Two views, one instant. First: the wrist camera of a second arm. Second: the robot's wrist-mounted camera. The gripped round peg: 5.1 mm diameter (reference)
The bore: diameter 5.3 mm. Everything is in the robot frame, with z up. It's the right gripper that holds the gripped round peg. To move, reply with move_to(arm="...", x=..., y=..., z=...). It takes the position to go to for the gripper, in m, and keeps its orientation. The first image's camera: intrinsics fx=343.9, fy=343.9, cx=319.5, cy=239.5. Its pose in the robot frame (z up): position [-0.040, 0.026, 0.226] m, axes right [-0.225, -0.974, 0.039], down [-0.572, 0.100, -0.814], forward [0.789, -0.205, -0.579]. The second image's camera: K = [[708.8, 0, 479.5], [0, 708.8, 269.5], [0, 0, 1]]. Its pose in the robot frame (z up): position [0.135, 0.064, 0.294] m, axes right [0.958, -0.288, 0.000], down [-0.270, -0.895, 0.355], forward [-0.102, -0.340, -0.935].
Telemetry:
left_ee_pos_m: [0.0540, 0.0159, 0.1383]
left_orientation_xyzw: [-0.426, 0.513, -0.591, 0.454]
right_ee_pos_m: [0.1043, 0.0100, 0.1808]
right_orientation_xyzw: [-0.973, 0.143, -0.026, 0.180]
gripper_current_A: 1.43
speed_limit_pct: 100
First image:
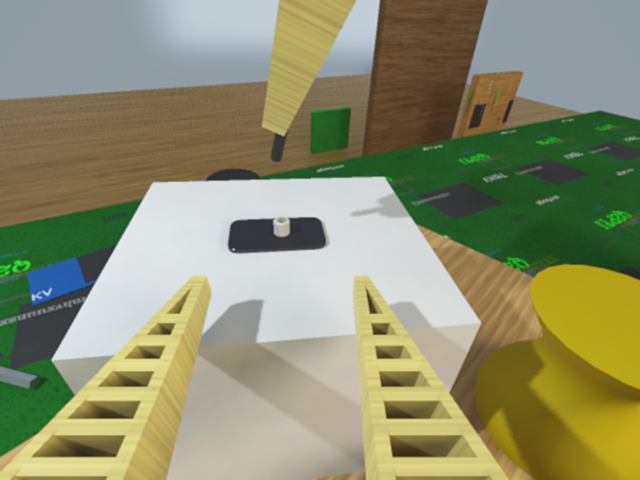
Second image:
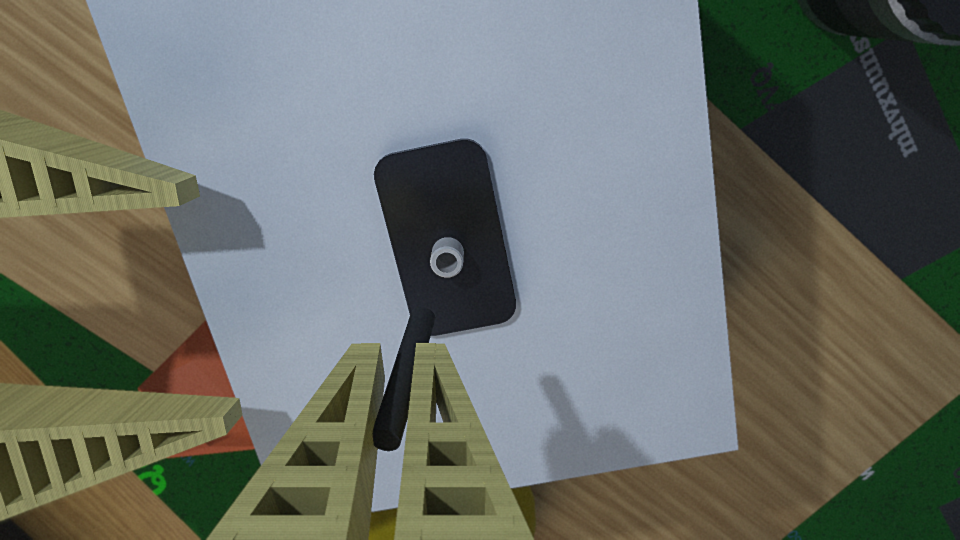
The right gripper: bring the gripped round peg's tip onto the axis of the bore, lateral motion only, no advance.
move_to(arm="right", x=0.1070, y=0.0080, z=0.1808)
